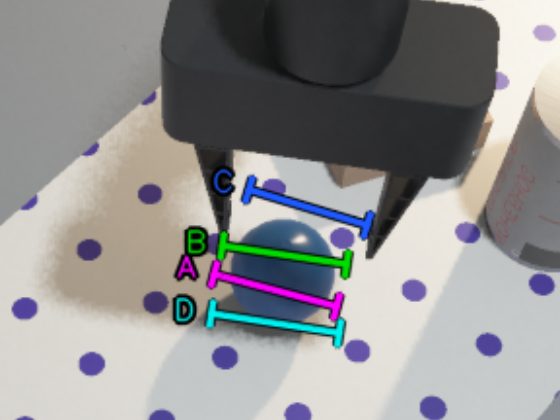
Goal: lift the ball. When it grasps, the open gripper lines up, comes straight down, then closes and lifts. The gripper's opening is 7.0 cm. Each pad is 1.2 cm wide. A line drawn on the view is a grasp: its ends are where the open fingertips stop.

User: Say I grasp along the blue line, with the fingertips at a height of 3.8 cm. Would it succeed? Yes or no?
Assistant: No
